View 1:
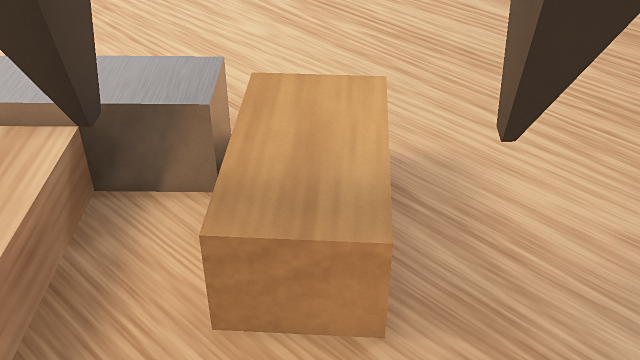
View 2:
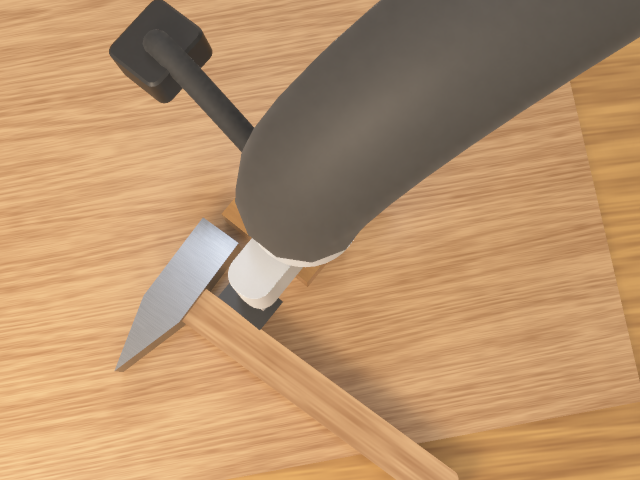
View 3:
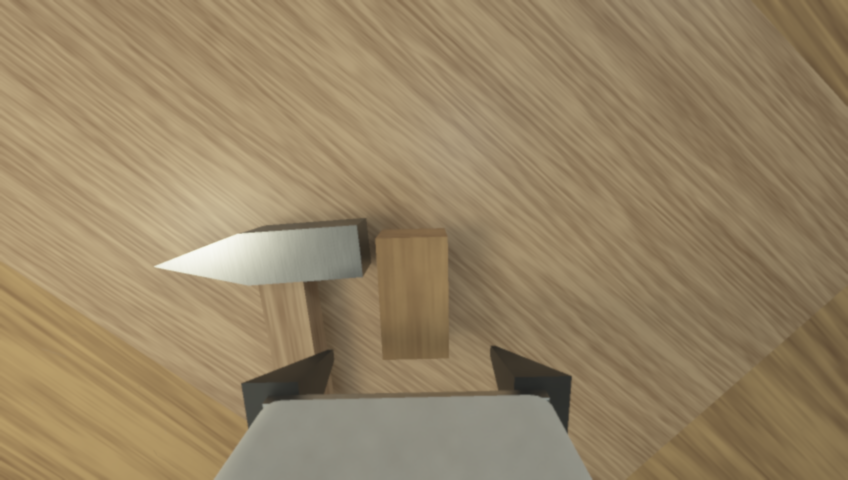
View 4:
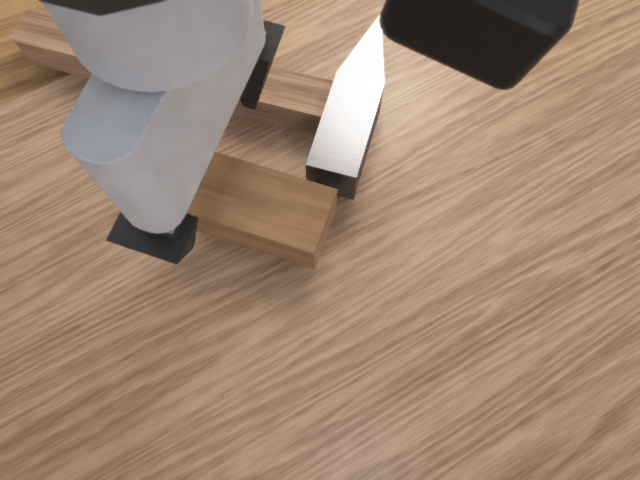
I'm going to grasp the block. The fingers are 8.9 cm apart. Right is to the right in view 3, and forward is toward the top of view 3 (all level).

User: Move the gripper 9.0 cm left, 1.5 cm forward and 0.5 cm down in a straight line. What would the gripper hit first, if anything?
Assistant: Nothing
